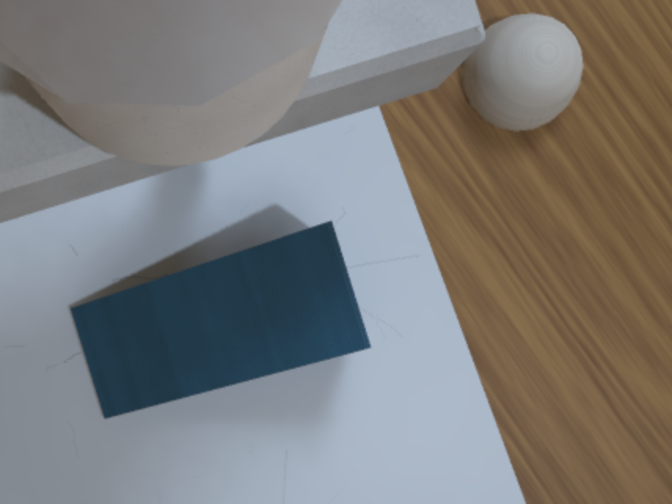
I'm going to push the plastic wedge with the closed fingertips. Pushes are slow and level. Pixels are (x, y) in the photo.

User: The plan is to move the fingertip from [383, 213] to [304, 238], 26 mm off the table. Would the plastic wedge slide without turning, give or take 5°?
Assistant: No
